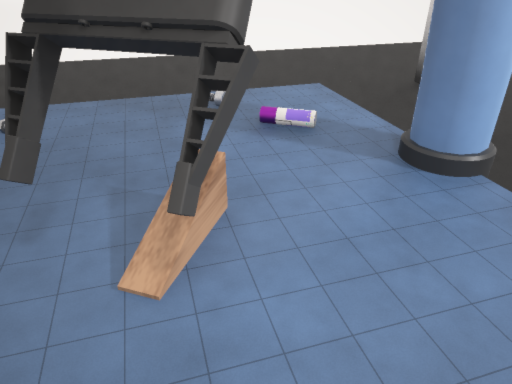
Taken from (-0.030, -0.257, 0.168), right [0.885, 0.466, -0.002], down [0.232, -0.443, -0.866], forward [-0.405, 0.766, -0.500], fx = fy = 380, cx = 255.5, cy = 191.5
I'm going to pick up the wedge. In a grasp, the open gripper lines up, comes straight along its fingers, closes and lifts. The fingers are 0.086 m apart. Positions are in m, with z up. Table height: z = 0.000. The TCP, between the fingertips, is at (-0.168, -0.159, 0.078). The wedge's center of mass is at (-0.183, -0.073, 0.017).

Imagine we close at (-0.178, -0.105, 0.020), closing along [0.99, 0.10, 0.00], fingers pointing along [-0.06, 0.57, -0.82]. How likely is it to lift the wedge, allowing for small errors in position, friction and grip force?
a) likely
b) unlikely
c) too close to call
c
